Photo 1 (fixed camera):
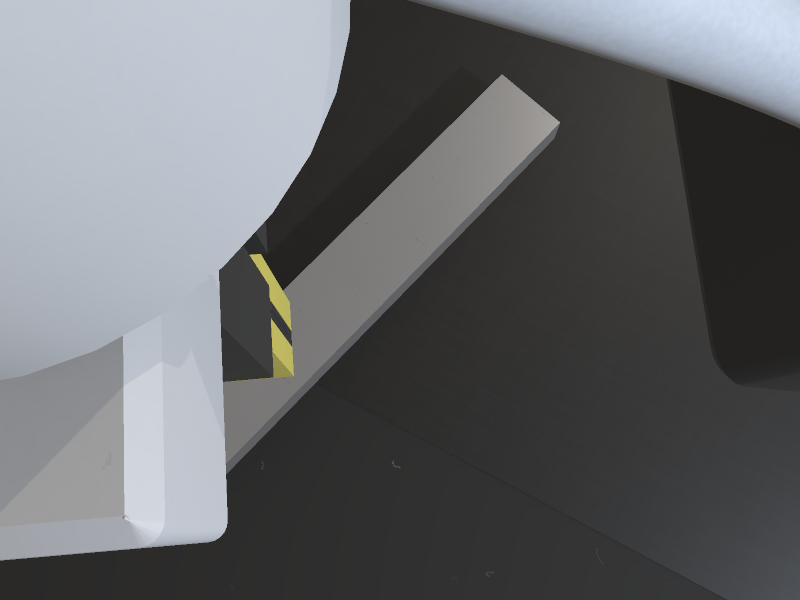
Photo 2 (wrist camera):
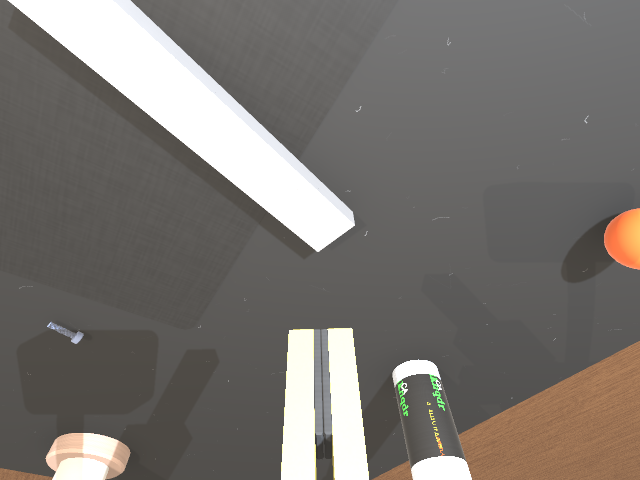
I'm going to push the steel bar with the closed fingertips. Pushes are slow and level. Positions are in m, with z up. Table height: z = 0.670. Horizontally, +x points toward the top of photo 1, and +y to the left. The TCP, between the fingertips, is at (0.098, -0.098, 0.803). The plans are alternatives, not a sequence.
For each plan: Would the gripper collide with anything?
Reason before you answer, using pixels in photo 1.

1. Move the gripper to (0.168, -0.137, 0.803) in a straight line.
Path of the gripper's tip: (261, 341) to (413, 94)
Height above the table: 0.133 m to 0.133 m
Nothing is in the way.
Answer: No.

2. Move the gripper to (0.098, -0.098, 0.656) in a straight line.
Path of the gripper's tip: (261, 341) to (318, 412)
Height above the table: 0.133 m to -0.014 m
After 0.118 m, a finger hits the steel bar at (290, 397).
Answer: Yes.
